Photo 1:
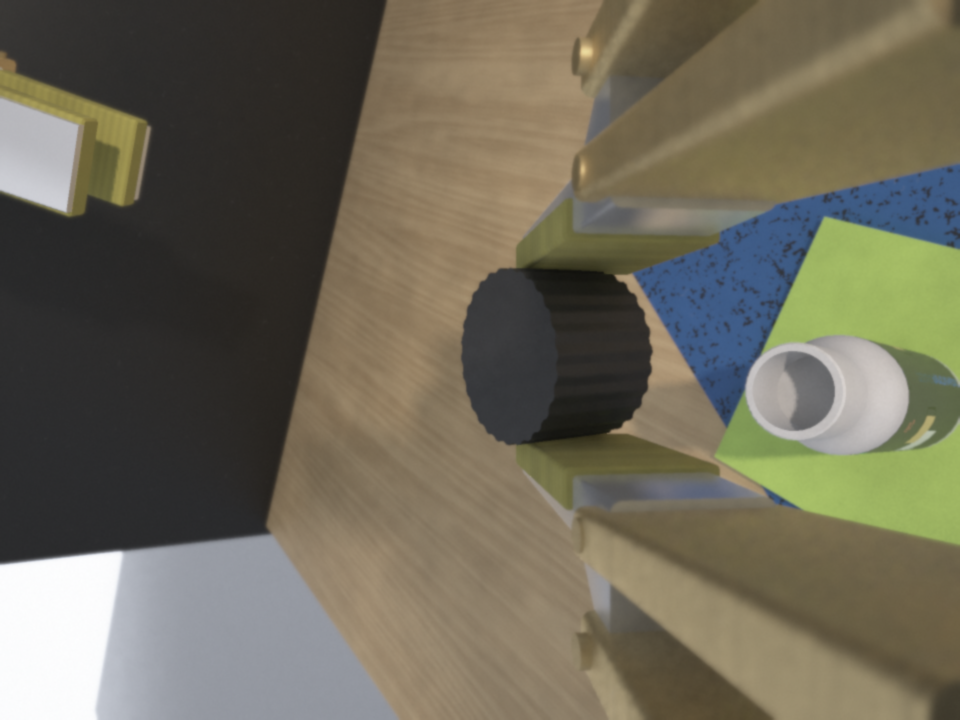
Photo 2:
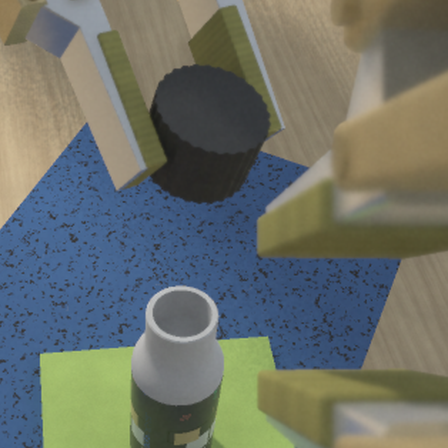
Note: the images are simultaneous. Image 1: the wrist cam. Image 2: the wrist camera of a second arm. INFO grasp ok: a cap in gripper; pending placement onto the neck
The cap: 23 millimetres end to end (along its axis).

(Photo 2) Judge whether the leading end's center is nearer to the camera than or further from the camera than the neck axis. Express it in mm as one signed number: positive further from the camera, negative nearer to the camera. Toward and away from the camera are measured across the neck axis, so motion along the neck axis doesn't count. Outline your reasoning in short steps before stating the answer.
Photo 2: leading end at (193, 159), neck at (182, 313)
Photo 1: leading end at (592, 352), neck at (791, 390)
Let g be the gap along the axis, d the offset away from photo 2's camera, and s the offset to the right in photo 2
s ≈ -0.9 mm
In photo 2 it looks 48.0 mm out along the axis: 0.62 g + 0.79 d = 48.0
In photo 1 it looks 38.7 mm out along the axis: 0.38 g - 0.78 d + 0.49 s = 38.7
Solving: g = 87.2 mm, d = -7.7 mm
Answer: -7.7
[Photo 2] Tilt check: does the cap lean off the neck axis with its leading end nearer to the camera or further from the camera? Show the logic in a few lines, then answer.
Leading end at (193, 159)
20 mm back along its center line: (211, 114)
If it were straight, that would be at (198, 107)
The difference has a component of 4.0 px nearer to the camera
At about 2.19 px/mm, that's 4.0 / 2.19 = 1.8 mm
Its back end leans asin(1.8 / 20) = 5° that way, so its leading end points further from the camera
Answer: further
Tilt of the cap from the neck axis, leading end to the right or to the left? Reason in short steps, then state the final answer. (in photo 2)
Leading end at (193, 159)
20 mm back along its center line: (211, 114)
If it were straight, that would be at (198, 107)
The difference has a component of 13.8 px to the right
At about 3.42 px/mm, that's 13.8 / 3.42 = 4.0 mm
Its back end leans asin(4.0 / 20) = 12° that way, so its leading end points to the left
Answer: left
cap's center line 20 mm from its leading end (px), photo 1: (514, 356)
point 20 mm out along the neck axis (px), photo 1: (760, 388)
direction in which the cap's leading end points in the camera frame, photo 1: [0.87, -0.04, 0.50]
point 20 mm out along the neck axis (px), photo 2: (185, 280)
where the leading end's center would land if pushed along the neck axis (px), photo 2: (178, 327)
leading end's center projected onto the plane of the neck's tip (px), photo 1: (773, 373)
